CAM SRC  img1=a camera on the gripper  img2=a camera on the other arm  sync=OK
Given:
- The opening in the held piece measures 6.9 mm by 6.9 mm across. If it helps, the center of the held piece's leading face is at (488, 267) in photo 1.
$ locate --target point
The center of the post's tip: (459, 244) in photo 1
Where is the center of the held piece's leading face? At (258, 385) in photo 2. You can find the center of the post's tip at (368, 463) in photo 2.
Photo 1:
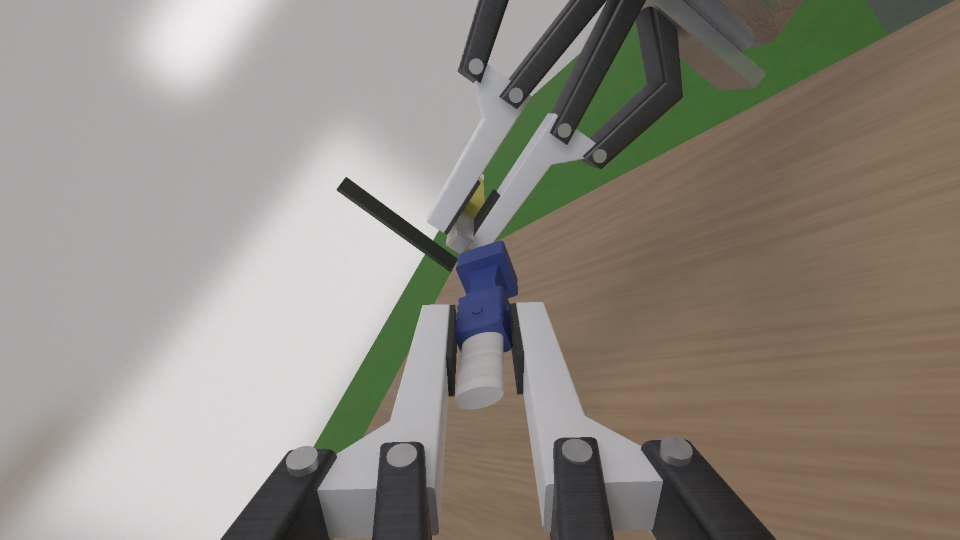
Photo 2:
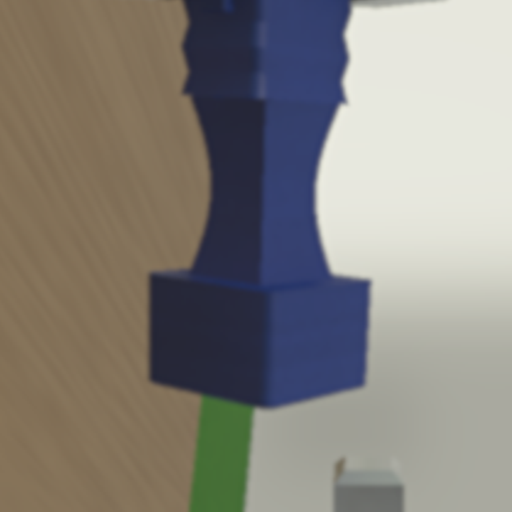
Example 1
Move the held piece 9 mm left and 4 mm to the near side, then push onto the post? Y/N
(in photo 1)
No. Swing the held piece's back end 3° right, pivoting on its leading end. Turn it 36° counterclockwise, as seen from its back end. Then make that move, and push it straight on.

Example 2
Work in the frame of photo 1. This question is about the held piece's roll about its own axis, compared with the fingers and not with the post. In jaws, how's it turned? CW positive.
-19°

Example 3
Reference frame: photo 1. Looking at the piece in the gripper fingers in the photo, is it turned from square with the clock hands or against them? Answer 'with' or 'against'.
against

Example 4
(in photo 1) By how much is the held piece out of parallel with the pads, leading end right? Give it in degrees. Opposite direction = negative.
+4

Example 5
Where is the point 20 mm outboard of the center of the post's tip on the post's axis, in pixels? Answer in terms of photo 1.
(457, 270)

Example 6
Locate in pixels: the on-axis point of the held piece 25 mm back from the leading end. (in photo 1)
(485, 306)

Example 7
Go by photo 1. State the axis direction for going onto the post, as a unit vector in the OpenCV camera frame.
[-0.01, -0.44, 0.90]

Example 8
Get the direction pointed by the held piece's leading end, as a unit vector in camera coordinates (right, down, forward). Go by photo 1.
[0.05, -0.43, 0.90]

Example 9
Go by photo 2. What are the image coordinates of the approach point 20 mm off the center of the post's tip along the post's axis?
(369, 251)

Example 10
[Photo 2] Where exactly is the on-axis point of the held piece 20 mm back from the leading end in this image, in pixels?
(264, 161)

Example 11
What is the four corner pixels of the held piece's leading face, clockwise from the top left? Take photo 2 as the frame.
(142, 383), (250, 362), (370, 387), (268, 412)

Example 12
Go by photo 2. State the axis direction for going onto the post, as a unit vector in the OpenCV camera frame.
[0.00, 0.95, 0.32]

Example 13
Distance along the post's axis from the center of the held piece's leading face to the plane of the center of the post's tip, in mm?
8 mm

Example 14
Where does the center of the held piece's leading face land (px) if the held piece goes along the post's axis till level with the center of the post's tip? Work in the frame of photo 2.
(260, 467)

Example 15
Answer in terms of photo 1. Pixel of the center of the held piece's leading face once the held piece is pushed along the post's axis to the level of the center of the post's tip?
(487, 256)

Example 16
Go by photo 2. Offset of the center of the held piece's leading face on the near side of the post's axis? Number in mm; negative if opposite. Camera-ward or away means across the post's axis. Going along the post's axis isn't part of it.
+1

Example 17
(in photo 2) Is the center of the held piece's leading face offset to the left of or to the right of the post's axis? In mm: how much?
10 mm left

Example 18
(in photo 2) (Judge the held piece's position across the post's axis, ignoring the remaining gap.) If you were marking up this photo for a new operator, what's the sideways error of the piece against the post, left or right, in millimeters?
Left, 10 mm
